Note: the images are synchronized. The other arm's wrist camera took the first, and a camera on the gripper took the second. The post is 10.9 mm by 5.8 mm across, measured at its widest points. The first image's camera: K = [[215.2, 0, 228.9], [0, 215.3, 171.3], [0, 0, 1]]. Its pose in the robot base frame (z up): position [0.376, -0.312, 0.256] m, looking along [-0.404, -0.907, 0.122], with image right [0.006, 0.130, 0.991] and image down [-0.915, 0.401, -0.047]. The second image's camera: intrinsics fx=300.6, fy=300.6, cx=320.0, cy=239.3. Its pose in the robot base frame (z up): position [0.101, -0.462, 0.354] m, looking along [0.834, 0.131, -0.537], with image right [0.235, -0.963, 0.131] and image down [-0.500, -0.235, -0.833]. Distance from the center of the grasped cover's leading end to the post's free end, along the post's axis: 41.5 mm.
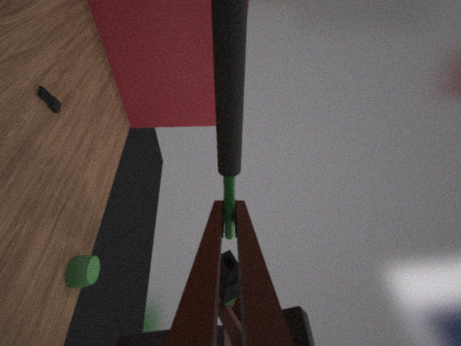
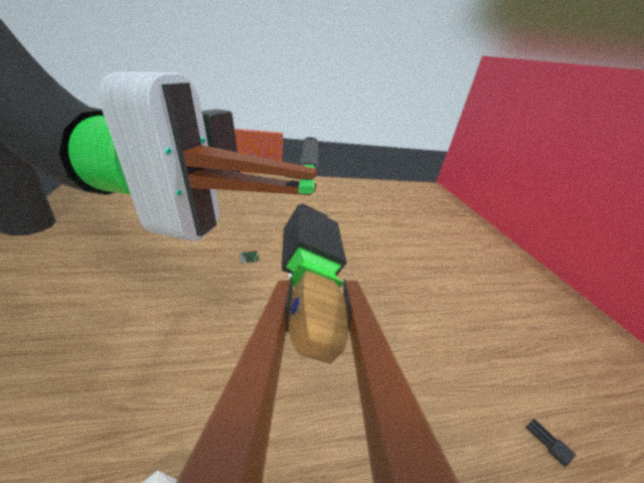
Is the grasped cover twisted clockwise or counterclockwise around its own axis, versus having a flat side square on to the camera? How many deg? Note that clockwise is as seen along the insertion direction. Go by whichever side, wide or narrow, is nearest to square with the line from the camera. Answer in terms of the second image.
Clockwise, 33°
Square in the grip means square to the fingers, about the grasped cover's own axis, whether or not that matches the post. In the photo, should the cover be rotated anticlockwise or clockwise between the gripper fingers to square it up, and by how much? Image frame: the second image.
It should be rotated 30° anticlockwise between the fingers.
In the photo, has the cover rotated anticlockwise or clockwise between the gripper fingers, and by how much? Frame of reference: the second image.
It has rotated 30° clockwise between the fingers.
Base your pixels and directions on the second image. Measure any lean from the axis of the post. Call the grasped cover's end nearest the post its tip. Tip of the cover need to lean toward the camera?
No
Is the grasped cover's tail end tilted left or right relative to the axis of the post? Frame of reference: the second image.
Right
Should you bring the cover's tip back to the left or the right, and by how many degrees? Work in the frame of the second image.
The right, 4°
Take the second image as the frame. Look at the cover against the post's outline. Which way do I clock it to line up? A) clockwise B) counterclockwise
B
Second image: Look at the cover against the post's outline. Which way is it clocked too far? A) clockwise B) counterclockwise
A
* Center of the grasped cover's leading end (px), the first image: (228, 262)
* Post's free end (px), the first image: (229, 231)
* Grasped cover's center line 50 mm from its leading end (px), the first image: (224, 288)
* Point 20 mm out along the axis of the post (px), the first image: (229, 250)
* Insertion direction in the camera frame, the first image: [0.00, -0.79, -0.61]
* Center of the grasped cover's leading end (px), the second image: (310, 217)
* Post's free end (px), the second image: (306, 189)
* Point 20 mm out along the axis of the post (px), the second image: (305, 201)
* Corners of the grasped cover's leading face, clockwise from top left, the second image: (301, 202), (328, 215), (317, 231), (291, 219)
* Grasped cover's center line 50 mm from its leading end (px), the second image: (314, 275)
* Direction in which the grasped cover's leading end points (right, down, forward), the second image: [-0.07, -0.57, 0.82]
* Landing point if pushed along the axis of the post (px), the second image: (311, 190)
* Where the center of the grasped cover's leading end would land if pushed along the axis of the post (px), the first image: (228, 227)
